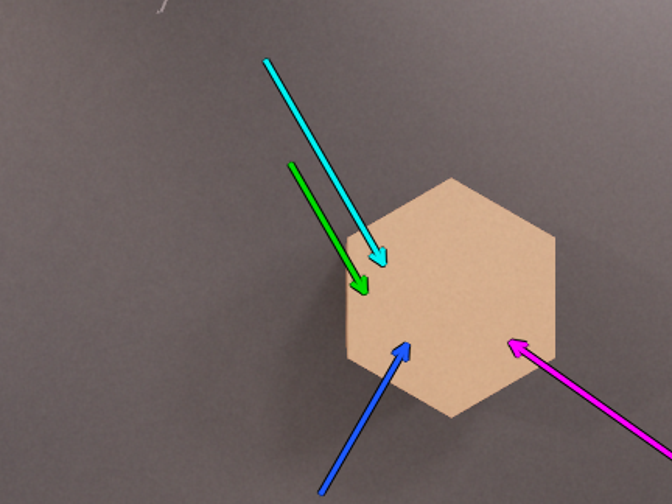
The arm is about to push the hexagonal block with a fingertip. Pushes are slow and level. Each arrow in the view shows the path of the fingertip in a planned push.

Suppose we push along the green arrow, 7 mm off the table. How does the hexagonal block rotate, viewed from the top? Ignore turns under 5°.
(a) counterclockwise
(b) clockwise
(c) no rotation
a
